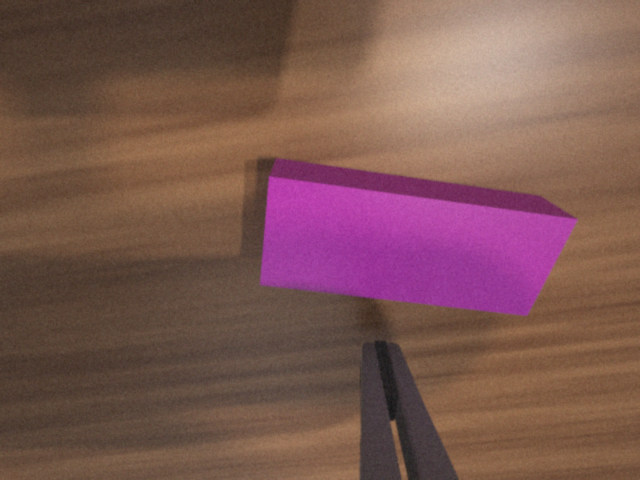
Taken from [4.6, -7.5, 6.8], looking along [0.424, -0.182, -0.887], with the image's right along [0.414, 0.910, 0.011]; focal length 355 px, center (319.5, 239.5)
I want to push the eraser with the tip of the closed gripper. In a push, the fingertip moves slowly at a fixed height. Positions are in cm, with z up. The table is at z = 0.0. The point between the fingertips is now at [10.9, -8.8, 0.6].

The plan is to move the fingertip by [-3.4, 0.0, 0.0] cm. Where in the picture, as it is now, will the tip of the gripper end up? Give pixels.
[321, 237]

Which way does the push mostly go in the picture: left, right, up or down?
up

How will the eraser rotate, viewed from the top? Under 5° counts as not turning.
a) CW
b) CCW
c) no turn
a
